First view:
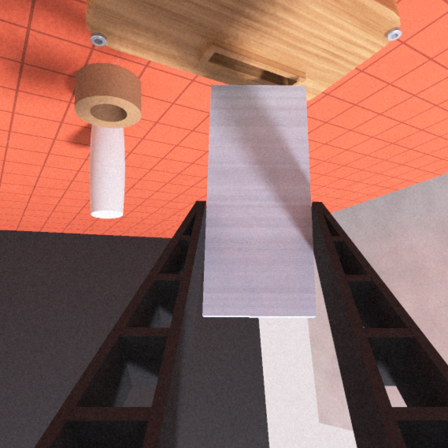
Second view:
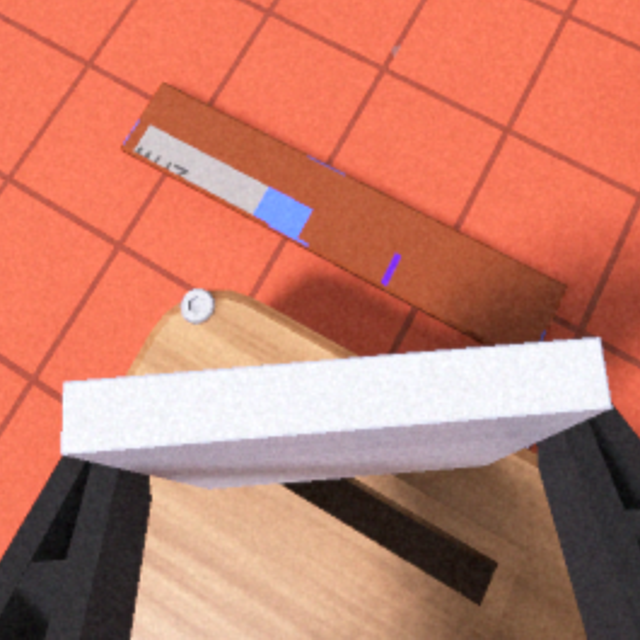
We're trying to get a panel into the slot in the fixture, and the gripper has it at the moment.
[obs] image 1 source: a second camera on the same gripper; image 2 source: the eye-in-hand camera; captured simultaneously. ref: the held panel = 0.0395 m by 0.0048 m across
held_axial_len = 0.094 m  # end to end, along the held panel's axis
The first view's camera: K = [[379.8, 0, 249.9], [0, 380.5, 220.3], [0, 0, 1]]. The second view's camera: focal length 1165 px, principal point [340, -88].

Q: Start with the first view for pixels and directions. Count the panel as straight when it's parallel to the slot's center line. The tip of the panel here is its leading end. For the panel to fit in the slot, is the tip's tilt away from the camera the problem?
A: Yes
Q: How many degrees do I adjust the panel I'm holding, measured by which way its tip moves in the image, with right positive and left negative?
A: -4.5°
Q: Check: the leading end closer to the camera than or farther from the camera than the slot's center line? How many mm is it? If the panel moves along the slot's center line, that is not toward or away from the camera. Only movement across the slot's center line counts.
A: 6 mm farther
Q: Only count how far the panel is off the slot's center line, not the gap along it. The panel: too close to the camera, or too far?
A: Too far
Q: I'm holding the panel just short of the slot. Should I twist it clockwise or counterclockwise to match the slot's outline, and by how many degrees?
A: Clockwise, 32.6 degrees.
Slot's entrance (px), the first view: [255, 71]
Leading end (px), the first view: [258, 88]
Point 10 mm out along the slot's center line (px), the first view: [257, 93]
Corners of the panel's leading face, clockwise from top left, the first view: [211, 84], [305, 85], [304, 92], [212, 91]
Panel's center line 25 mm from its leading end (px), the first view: [258, 141]
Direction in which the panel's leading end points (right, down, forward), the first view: [0.00, -0.96, 0.29]
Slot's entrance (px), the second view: [360, 506]
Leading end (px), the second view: [346, 459]
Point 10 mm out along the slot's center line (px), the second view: [353, 502]
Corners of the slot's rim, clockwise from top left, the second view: [250, 415], [498, 562], [480, 606], [230, 454]
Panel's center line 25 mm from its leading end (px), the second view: [344, 449]
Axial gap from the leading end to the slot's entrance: 4 mm
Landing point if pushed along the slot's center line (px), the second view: [348, 461]
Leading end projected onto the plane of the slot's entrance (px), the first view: [257, 80]
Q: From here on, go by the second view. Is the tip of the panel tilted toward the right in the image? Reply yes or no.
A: no
